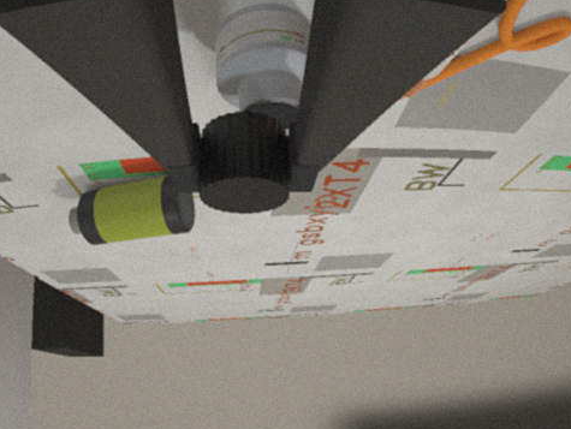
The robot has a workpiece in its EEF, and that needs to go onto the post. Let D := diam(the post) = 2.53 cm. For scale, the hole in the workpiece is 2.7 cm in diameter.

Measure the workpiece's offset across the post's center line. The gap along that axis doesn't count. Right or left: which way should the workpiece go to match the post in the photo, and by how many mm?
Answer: Right, 11.4 mm
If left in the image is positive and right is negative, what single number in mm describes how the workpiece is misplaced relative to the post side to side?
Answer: +11.4 mm
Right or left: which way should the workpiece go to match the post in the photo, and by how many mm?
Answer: Right, 11.4 mm
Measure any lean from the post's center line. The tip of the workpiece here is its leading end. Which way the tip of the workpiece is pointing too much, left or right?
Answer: It points too much to the right.
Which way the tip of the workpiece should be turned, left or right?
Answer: It should be turned to the left.
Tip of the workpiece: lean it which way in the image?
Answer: Left
